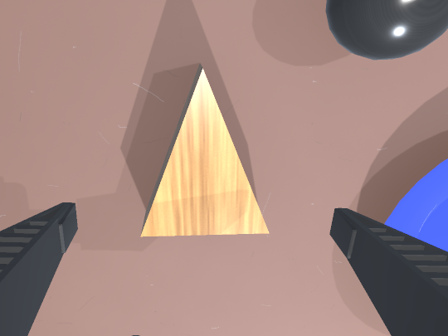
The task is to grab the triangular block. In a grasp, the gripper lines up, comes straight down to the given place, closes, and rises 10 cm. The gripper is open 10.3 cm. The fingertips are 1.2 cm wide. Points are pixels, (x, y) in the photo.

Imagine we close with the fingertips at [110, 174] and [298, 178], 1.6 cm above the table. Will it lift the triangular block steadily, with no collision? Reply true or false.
true
